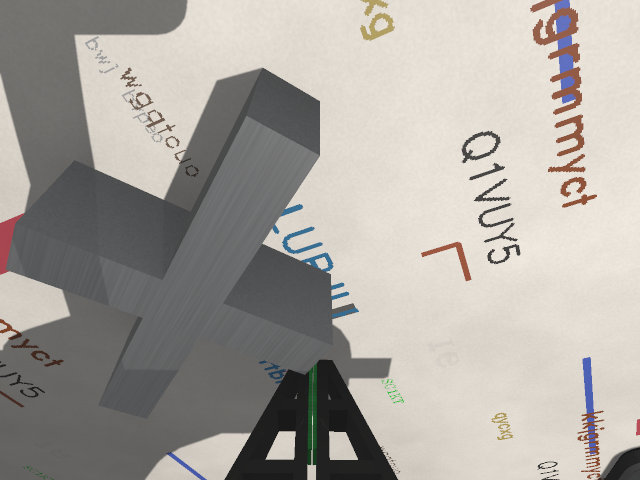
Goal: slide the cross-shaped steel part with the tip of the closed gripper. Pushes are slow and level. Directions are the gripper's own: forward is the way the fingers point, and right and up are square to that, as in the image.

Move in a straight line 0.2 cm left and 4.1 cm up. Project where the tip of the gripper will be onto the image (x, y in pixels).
[307, 274]

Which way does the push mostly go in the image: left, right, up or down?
up

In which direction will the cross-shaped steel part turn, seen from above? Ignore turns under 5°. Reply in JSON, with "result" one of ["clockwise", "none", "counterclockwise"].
{"result": "counterclockwise"}
